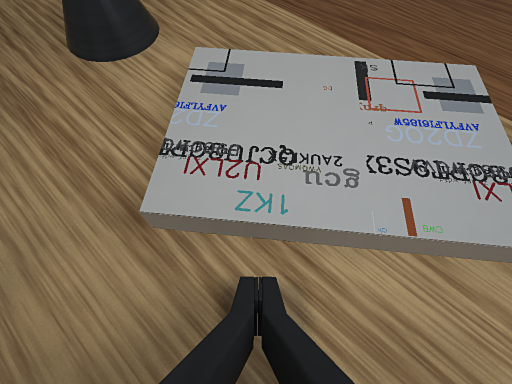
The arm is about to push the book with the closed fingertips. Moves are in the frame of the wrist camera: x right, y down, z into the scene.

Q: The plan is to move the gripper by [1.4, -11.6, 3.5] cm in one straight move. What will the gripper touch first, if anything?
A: The book

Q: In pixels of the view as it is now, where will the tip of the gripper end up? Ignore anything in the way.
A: [283, 54]

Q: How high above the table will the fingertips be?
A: 4.3 cm

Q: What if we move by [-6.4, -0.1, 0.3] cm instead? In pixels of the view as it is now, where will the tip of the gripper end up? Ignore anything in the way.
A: [107, 289]

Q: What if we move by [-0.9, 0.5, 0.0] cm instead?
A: [234, 306]

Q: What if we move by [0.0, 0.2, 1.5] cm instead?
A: [257, 285]

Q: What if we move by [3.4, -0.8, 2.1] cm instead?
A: [326, 261]

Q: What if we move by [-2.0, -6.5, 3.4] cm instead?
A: [219, 147]
